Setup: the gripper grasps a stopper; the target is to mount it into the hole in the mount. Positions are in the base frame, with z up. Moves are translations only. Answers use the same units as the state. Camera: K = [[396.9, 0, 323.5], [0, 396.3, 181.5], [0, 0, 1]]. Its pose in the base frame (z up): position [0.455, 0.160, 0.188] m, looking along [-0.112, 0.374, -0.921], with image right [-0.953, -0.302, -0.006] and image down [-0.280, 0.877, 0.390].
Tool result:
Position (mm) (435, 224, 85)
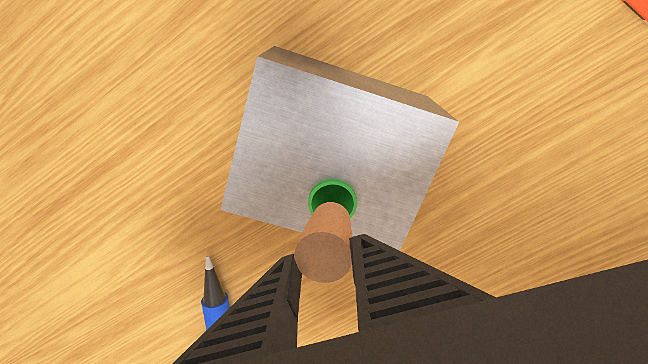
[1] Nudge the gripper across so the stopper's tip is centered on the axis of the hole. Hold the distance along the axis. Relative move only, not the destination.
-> (-1, 0, 0)

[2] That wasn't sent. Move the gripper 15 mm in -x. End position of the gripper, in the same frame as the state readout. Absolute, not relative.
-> (420, 224, 85)
